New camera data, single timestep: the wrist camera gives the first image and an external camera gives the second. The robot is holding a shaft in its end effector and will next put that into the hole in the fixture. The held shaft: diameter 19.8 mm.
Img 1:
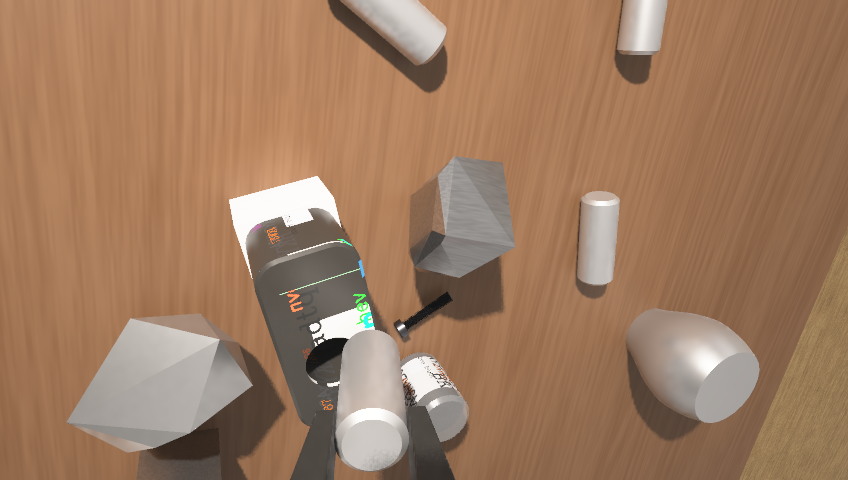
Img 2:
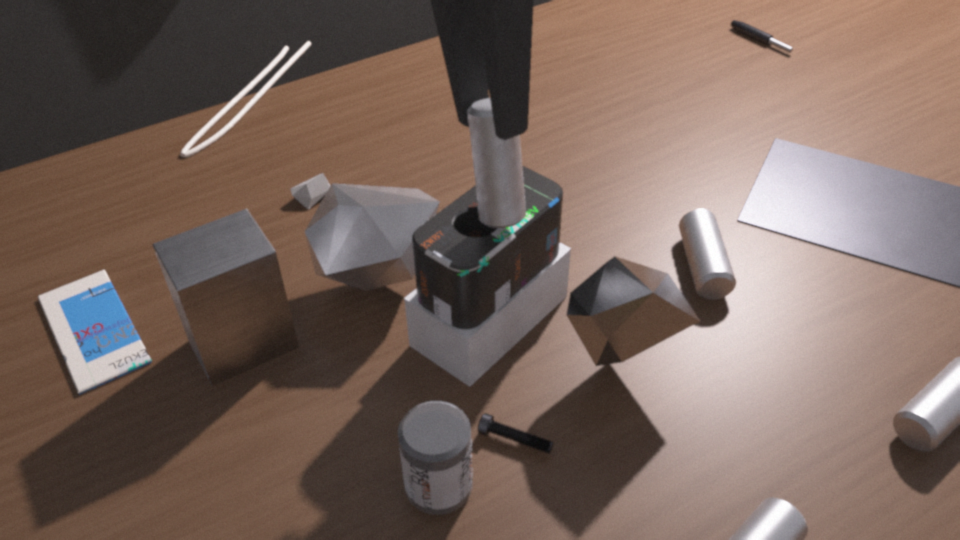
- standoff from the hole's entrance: 6.1 mm
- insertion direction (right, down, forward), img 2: [0.01, 0.71, 0.70]

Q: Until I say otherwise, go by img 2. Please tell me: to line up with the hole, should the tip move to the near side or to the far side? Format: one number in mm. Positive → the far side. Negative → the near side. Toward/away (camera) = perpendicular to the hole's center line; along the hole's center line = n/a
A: 5.9

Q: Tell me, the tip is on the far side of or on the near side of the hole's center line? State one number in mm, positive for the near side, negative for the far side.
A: 5.9
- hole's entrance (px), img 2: (476, 221)
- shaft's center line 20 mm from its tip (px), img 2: (498, 175)
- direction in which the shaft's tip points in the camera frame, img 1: [-0.10, -0.28, 0.95]
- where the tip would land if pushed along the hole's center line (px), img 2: (502, 230)

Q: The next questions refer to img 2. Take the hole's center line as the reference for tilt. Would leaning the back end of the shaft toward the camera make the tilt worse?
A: No
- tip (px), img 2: (503, 219)
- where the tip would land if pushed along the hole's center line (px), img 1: (366, 343)
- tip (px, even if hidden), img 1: (370, 352)
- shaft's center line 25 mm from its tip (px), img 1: (371, 392)
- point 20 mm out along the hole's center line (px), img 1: (348, 396)
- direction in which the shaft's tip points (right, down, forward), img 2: [0.10, 0.87, 0.47]

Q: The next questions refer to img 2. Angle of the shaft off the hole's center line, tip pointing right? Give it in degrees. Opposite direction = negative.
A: 5

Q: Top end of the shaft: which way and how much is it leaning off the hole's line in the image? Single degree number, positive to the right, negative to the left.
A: -5°
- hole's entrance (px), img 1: (334, 362)
